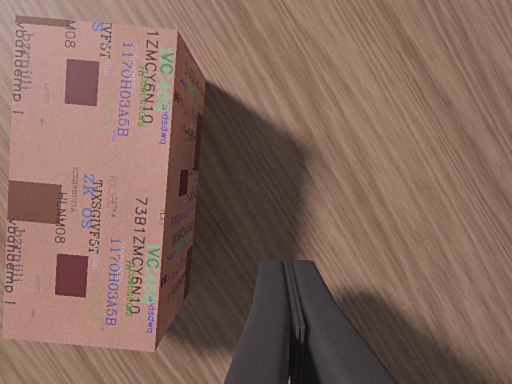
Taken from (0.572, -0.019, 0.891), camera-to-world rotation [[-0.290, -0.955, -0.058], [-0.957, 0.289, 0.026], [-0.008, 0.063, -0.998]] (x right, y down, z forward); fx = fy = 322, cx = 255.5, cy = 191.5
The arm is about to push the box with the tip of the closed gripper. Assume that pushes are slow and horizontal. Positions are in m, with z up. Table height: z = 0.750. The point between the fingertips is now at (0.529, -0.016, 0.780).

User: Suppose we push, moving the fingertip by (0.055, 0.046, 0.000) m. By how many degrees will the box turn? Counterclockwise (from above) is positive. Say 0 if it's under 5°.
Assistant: 0

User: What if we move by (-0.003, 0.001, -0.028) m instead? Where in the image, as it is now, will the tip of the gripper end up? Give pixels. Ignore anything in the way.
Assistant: (281, 273)

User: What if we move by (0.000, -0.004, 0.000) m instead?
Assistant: (298, 288)

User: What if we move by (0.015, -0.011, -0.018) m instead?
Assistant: (299, 232)
